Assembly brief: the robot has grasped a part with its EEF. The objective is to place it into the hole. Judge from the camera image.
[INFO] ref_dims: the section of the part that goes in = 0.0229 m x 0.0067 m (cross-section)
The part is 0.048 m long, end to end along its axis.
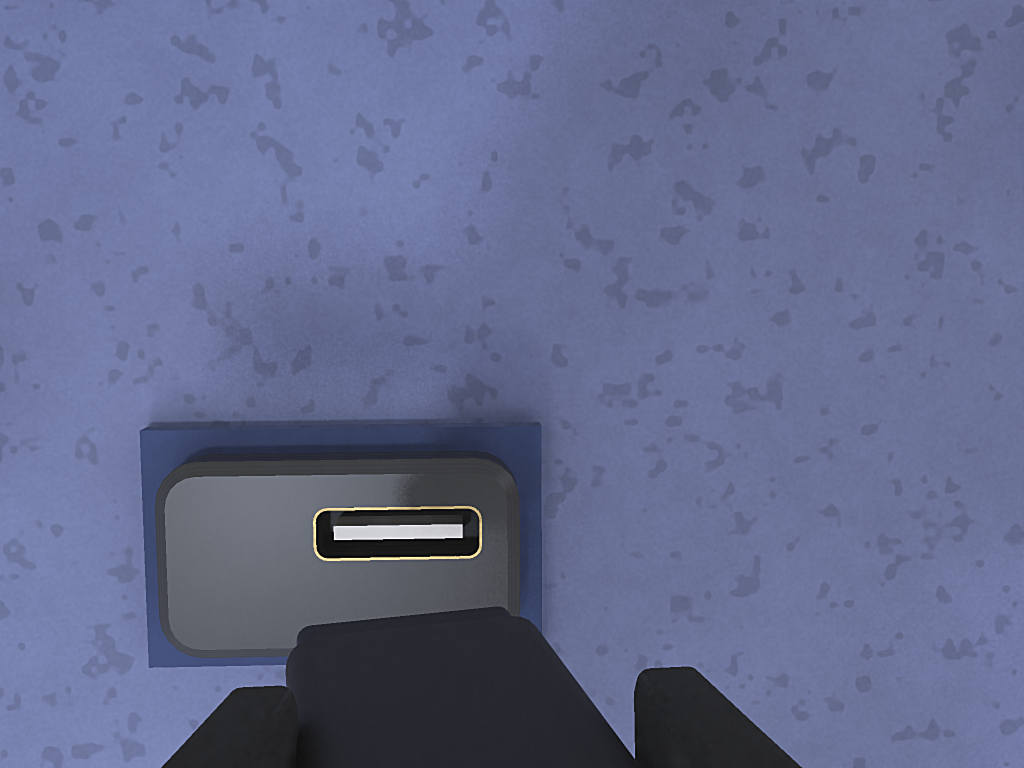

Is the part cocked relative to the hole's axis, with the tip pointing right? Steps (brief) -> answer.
Tip at (406, 644)
20 mm back along its center line: (438, 723)
If it were straight, that would be at (395, 716)
The difference has a component of 42.5 px right
At about 11.16 px/mm, that's 42.5 / 11.16 = 3.8 mm
Its back end leans asin(3.8 / 20) = 11° that way, so its tip points left
So: No
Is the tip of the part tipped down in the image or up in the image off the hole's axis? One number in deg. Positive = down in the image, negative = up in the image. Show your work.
Tip at (406, 644)
20 mm back along its center line: (438, 723)
If it were straight, that would be at (395, 716)
The difference has a component of 8.6 px down in the image
At about 10.76 px/mm, that's 8.6 / 10.76 = 0.8 mm
Its back end leans asin(0.8 / 20) = 2° that way, so its tip points up in the image
So: -2
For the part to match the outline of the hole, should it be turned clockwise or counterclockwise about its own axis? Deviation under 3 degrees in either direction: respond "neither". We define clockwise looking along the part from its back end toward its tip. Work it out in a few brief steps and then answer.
Across its tip, its midline runs from (297, 656) to (510, 633)
Matched to the hole, that would run from (297, 654) to (510, 635)
So it's rolled about 1° counterclockwise
So: neither
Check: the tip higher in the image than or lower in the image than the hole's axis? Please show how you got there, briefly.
Tip at (406, 644), hole at (397, 533)
Gap along the axis ≈ 42.0 mm
Pushed straight in, it lands at (420, 549)
Its miss has a component of 16.6 px down in the image
Scale that way ≈ 6.9 px/mm
Offset = 16.6 / 6.9 = 2.4 mm
So: Lower
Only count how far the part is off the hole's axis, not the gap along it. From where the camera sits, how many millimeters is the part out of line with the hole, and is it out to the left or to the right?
3.2 mm, to the right
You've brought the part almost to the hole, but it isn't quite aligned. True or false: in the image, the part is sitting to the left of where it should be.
False
